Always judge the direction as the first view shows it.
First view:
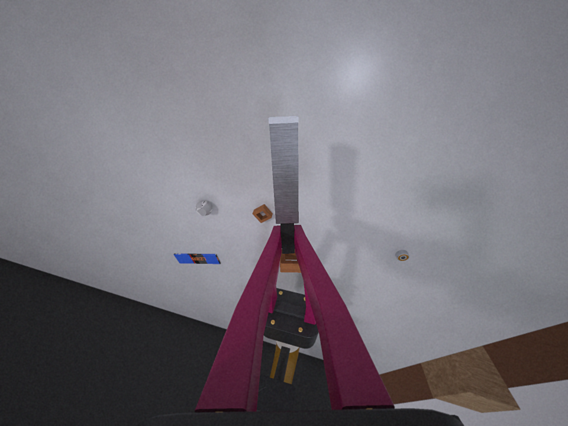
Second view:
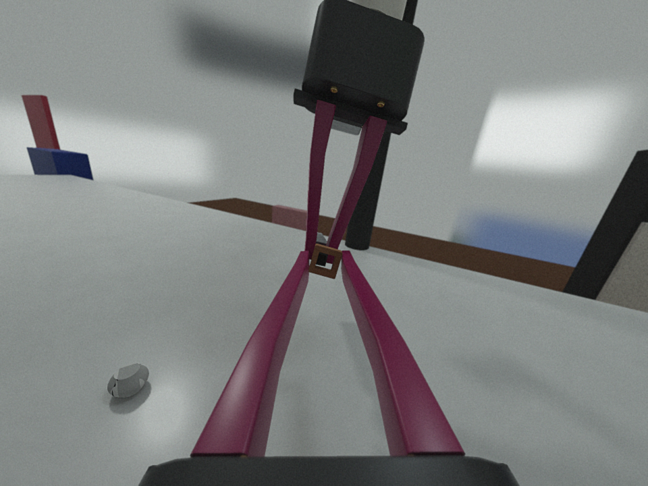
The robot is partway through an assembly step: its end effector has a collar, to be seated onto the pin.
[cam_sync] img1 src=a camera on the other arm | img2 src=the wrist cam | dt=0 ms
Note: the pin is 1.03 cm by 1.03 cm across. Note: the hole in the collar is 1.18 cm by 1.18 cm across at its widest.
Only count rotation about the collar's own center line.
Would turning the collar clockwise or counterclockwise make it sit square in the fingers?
Clockwise

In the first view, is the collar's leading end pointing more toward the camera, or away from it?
Toward
